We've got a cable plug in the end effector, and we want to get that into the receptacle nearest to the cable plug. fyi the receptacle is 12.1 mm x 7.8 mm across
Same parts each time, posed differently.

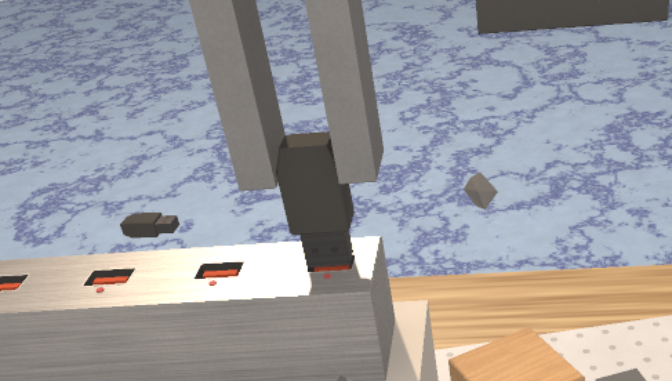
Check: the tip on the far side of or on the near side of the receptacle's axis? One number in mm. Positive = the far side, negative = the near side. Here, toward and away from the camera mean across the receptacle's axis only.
0.0

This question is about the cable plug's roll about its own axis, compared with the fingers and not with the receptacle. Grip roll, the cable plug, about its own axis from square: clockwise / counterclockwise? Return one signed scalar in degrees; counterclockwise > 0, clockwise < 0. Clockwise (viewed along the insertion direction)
0.0
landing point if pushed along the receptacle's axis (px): [331, 263]

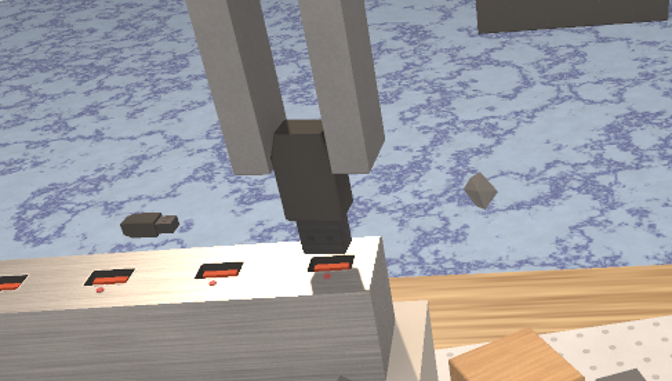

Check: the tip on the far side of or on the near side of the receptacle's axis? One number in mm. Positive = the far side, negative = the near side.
0.0

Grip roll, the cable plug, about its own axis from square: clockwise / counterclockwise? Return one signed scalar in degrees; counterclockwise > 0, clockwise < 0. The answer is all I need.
-1.5
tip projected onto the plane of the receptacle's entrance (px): [331, 263]

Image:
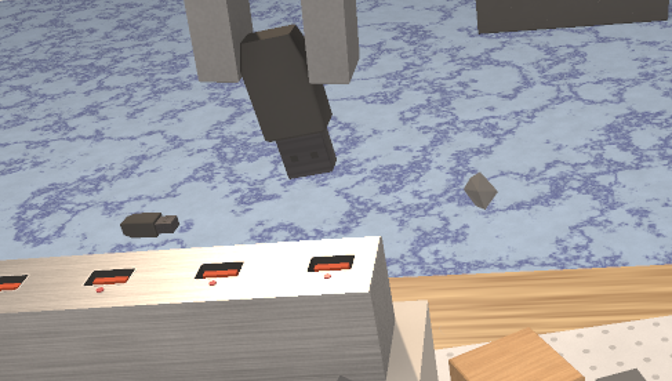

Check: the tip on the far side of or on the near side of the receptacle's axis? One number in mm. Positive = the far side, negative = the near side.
1.5

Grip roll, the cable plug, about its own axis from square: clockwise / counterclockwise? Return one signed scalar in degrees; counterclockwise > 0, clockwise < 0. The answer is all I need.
-0.1
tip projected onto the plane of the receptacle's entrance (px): [332, 260]

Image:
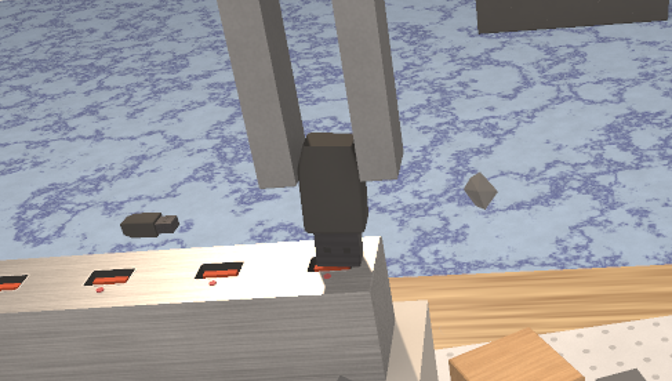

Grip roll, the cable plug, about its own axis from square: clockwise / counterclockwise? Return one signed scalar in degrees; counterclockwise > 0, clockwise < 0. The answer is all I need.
0.0
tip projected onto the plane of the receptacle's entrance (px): [341, 262]

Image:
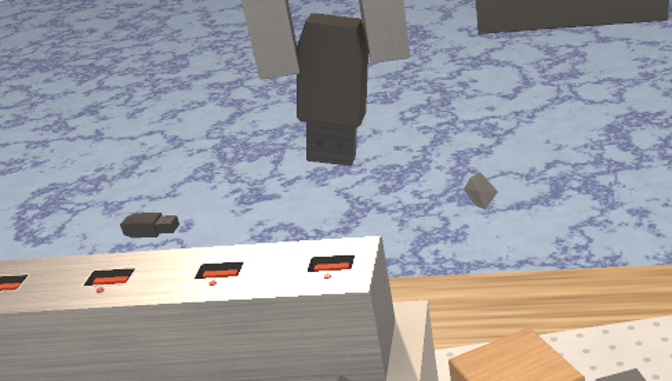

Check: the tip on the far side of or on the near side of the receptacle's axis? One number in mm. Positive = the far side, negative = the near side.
4.4

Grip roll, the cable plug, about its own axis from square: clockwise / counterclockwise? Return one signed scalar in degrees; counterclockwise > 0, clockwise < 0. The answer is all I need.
-13.5
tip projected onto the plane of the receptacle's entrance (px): [349, 251]
